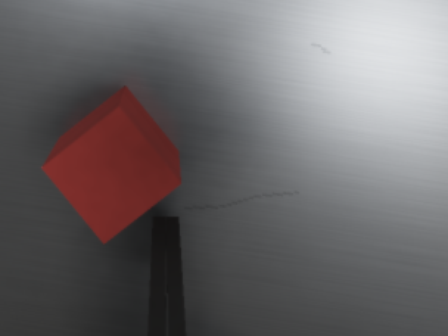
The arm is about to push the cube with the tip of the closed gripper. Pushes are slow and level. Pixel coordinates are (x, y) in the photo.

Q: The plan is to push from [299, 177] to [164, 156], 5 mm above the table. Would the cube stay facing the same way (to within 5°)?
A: Yes.
